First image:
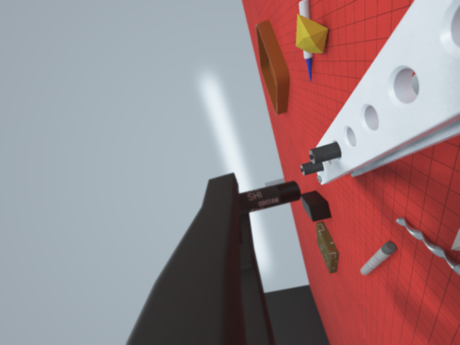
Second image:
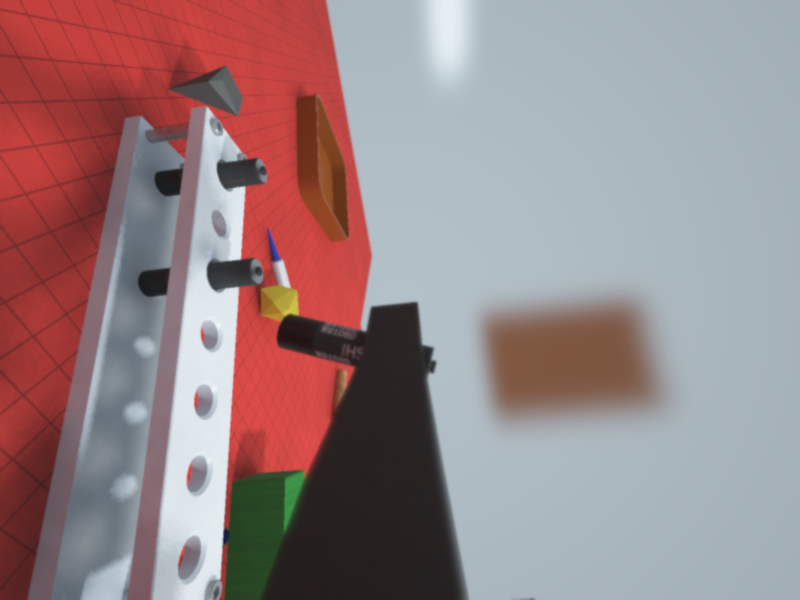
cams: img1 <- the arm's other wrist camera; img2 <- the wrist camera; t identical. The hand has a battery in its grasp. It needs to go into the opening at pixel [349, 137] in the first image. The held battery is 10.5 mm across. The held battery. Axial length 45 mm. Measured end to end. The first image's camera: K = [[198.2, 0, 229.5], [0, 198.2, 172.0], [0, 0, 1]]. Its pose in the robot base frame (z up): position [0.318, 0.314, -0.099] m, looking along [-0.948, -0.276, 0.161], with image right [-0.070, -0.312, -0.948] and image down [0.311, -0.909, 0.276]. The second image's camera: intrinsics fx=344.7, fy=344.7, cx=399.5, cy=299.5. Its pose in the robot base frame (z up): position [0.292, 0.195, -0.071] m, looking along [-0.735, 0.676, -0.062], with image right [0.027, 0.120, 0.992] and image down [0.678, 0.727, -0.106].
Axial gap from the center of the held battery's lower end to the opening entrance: 36 mm
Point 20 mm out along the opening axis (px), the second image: (265, 328)
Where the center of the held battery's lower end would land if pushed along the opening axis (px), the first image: (370, 170)
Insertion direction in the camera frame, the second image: [-0.99, 0.11, 0.06]
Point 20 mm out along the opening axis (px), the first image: (312, 148)
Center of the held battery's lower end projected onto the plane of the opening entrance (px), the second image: (169, 342)
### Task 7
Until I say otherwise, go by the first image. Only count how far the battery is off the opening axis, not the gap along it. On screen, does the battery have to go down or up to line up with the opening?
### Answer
Up
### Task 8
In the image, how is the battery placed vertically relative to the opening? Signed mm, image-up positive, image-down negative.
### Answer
-19 mm
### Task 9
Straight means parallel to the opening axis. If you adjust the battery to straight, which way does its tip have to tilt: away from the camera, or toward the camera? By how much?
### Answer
Toward the camera, 19 degrees
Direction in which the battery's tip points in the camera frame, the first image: [0.97, -0.21, 0.16]
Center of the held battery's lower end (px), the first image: (295, 190)
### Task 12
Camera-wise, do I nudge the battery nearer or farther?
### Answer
farther
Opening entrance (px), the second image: (212, 334)
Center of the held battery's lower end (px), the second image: (285, 330)
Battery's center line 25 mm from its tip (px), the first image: (249, 201)
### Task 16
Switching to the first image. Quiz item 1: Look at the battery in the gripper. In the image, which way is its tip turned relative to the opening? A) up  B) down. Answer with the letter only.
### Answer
B
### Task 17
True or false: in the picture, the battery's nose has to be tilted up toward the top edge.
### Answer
True
